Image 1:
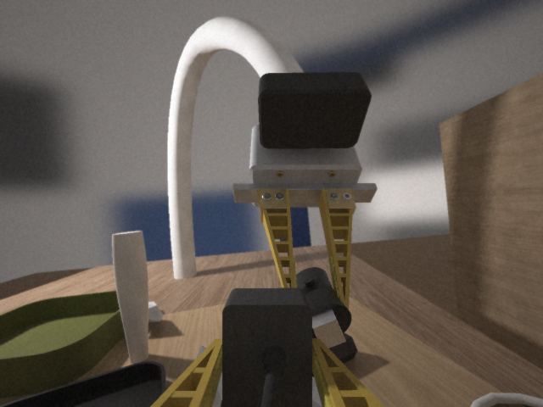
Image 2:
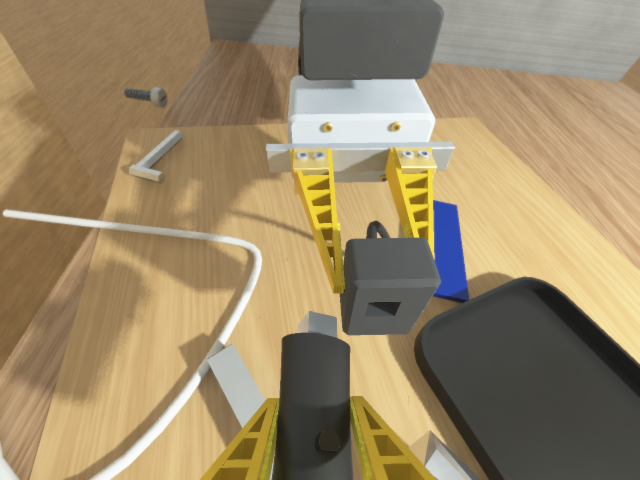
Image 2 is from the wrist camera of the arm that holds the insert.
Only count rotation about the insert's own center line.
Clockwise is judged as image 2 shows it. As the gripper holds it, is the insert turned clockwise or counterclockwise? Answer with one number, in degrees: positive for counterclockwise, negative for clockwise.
-24
